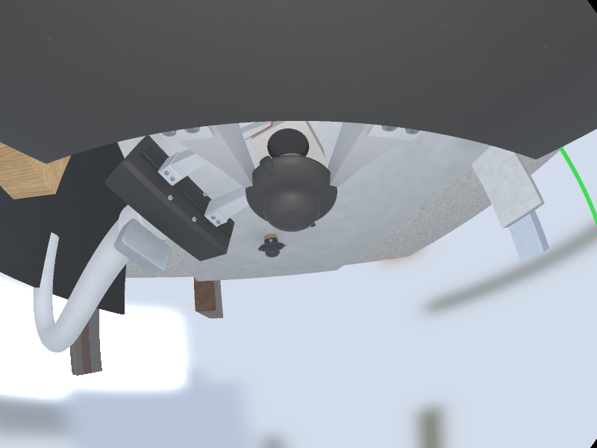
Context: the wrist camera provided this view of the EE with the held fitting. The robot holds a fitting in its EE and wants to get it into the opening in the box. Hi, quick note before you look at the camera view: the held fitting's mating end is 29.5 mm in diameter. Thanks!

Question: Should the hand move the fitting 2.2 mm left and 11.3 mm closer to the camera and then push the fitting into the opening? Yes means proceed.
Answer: Yes. It's already straight, so go ahead.
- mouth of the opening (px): (288, 147)
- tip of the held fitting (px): (291, 170)
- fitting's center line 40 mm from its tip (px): (291, 208)
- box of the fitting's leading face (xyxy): [271, 153, 310, 185]
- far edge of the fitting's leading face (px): (291, 185)
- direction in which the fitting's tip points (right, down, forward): [0.00, -0.74, 0.67]
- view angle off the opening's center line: 29°
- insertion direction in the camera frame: [0.00, -0.74, 0.67]
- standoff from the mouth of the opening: 13.7 mm
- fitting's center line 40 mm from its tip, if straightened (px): (291, 208)
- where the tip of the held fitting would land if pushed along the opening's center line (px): (291, 160)
